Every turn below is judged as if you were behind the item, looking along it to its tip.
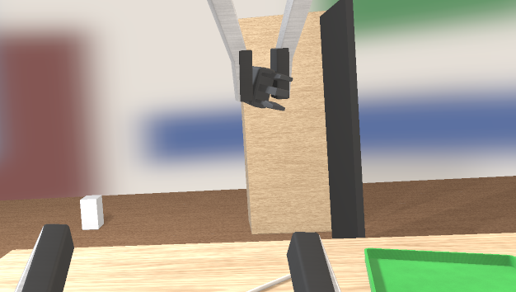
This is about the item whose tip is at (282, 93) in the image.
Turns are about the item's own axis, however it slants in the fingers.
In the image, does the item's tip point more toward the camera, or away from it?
Toward
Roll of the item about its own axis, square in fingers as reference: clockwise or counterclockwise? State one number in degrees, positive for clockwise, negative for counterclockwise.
-16
